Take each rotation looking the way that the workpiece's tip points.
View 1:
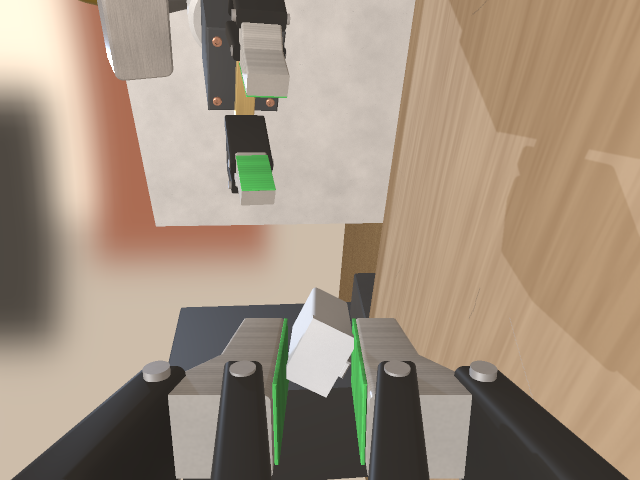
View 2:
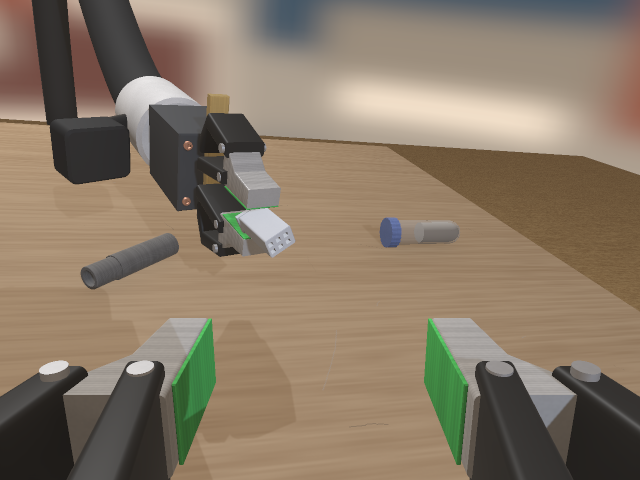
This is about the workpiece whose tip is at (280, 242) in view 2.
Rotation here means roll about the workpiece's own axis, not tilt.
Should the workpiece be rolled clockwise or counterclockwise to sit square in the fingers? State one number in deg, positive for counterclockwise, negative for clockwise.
27

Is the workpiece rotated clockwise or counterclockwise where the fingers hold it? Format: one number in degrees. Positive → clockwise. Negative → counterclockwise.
27
